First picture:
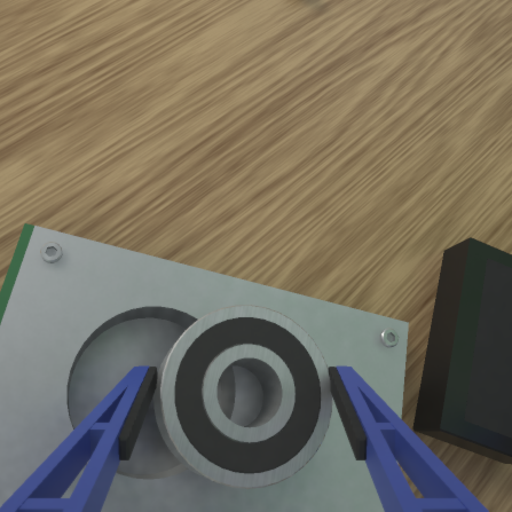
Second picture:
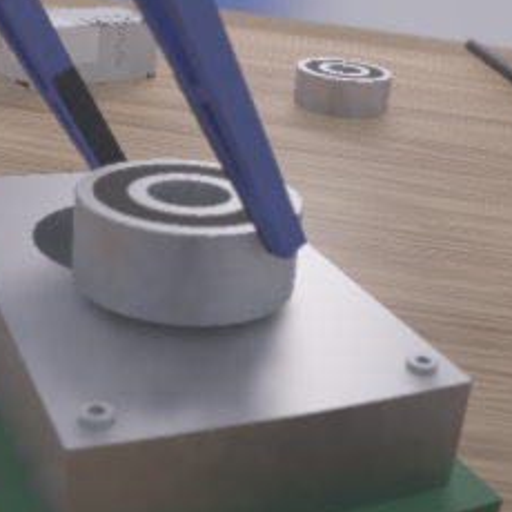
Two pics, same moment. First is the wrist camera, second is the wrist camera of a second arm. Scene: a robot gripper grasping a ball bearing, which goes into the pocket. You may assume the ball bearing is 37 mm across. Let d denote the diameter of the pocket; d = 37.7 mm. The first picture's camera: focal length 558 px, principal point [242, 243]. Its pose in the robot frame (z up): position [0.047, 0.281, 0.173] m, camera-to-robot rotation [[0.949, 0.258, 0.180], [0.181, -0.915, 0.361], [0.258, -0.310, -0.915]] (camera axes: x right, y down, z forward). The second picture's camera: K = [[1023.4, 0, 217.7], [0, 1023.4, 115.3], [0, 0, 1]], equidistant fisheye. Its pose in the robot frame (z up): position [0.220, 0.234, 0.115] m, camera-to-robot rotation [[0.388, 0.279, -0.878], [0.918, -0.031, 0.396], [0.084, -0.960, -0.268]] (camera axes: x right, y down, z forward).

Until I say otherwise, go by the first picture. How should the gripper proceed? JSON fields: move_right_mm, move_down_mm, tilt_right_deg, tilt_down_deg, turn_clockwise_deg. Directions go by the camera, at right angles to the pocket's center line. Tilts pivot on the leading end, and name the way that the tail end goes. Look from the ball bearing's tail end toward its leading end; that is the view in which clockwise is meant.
{"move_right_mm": -18.4, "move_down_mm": -1.5, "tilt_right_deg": 1, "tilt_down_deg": 0, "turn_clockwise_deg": 0}
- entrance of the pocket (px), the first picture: [154, 388]
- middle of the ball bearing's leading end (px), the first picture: [234, 396]
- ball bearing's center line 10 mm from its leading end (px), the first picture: [244, 393]
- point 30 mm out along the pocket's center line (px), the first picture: [173, 376]
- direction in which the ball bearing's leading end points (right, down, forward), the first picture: [-0.24, 0.32, 0.92]
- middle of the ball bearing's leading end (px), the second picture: [183, 276]
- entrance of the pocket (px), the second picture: [136, 237]
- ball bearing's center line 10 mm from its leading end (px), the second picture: [187, 220]
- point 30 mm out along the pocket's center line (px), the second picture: [146, 76]
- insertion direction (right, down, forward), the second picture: [-0.08, 0.96, 0.27]
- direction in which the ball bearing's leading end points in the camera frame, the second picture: [-0.08, 0.97, 0.25]
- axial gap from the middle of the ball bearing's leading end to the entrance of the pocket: 1 mm
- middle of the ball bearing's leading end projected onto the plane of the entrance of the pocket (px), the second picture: [183, 279]
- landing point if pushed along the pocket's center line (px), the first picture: [233, 396]

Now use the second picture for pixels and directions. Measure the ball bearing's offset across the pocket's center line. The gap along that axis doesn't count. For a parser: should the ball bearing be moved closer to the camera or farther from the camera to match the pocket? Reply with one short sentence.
It should be moved farther from the camera.

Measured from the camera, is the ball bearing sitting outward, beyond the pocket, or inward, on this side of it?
Inward
